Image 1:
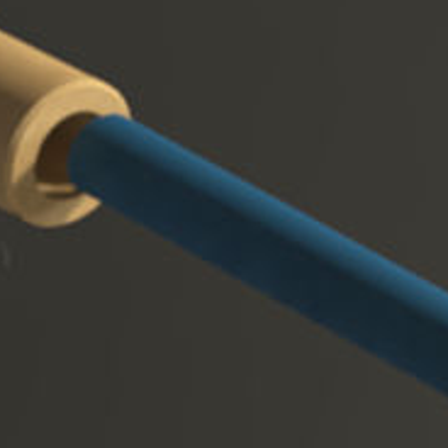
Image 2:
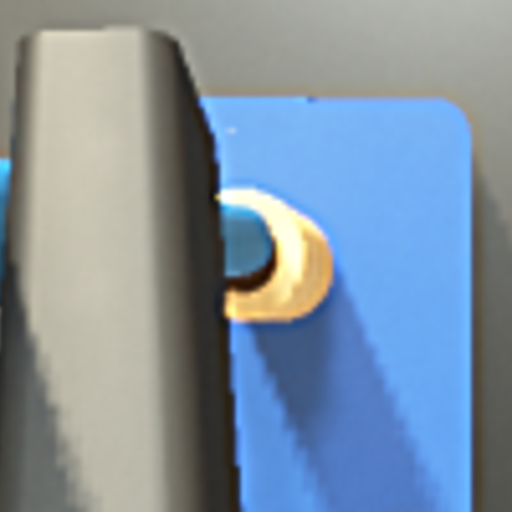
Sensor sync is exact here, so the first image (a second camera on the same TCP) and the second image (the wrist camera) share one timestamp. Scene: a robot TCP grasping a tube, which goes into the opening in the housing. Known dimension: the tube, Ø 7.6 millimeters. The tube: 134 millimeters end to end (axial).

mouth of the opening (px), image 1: (74, 156)
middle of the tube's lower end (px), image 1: (103, 154)
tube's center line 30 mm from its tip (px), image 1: (385, 310)
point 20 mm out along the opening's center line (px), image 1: (269, 254)
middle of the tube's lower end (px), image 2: (238, 239)
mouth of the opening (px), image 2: (240, 255)
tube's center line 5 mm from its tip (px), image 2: (231, 239)
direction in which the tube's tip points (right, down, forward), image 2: [-0.02, 0.03, 1.00]
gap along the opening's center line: 1.5 mm
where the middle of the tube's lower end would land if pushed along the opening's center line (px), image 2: (240, 239)
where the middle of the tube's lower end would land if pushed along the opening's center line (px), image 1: (88, 146)

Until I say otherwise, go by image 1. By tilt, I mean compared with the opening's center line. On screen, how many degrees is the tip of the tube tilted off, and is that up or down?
2°, up

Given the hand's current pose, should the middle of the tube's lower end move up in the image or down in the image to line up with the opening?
down

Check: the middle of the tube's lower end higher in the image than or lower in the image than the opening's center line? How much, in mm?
higher, 1.3 mm

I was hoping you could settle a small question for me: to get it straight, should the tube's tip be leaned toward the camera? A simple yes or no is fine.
Yes

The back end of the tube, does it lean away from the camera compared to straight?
No

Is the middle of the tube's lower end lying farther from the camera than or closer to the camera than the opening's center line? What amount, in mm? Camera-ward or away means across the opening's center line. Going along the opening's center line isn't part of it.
farther, 1.0 mm

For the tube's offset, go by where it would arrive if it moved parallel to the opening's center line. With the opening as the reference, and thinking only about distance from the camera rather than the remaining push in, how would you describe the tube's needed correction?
Closer to the camera

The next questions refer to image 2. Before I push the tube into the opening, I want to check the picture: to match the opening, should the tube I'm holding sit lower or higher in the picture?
lower

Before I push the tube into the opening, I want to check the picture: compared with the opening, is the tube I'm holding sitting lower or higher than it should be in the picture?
higher
